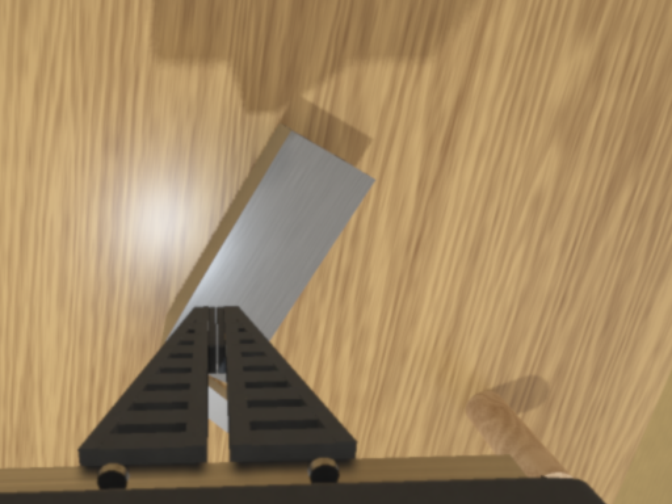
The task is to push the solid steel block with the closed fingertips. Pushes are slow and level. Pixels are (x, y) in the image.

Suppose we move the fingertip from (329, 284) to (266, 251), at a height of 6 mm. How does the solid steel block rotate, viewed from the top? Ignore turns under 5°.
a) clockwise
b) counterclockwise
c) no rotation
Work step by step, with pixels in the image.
In the image, it goes mostly left.
The center of mass is at (259, 255). Projected to the push's height, it's at (257, 246).
The push's line passes through the center of mass.
Pushing left, through the center of mass, slides it with almost no turn.
Answer: c
